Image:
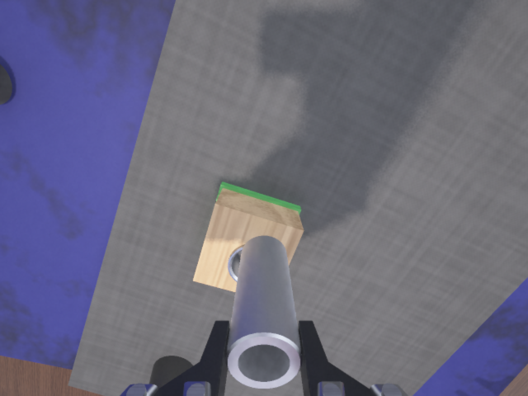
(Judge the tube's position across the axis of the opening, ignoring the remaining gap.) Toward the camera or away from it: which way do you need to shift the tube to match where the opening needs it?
Away
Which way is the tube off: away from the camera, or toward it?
toward
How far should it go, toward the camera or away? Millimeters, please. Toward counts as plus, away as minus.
-20 mm
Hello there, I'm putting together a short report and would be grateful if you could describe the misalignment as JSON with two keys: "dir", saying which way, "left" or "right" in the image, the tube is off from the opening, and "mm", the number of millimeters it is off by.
{"dir": "right", "mm": 7}
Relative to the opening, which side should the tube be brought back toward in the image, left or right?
Left
